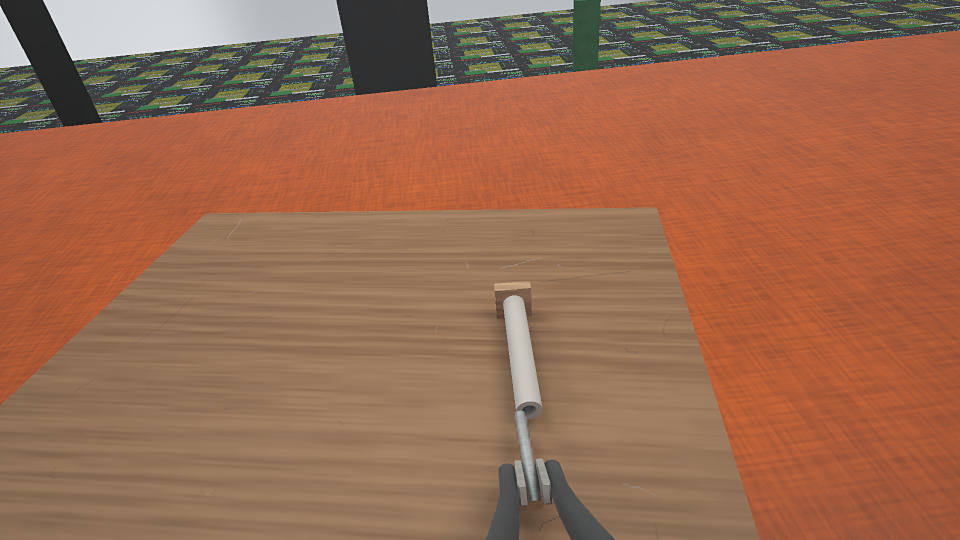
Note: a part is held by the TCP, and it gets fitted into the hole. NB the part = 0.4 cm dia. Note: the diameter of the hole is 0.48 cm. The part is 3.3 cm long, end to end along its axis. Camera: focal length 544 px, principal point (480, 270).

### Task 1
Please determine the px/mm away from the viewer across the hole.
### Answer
2.1
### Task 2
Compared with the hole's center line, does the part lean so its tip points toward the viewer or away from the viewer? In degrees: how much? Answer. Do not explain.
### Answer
Away, 5°
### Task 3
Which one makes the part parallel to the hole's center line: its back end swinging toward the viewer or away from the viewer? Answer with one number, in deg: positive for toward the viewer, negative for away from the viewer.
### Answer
-5
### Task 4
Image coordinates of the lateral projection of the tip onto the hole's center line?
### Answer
(530, 416)
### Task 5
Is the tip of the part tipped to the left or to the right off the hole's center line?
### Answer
Left
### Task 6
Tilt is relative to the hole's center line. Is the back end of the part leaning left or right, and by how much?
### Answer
Right, 2°
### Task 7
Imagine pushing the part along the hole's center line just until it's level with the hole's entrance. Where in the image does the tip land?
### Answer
(519, 409)
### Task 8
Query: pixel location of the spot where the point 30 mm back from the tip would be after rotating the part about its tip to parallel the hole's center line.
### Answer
(531, 503)
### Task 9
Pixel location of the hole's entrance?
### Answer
(529, 410)
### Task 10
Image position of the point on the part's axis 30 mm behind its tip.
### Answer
(534, 496)
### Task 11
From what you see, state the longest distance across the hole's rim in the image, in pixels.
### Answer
15 px
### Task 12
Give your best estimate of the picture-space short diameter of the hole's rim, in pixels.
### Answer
10 px
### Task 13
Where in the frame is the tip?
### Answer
(519, 415)
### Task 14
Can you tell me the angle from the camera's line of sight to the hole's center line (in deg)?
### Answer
50°
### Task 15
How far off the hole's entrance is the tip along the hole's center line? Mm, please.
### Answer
2.5 mm
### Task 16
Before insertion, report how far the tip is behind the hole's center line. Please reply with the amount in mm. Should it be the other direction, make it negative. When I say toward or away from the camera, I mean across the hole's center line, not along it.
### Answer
-1.1
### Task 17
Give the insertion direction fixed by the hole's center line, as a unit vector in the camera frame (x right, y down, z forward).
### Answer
[-0.04, -0.57, 0.82]
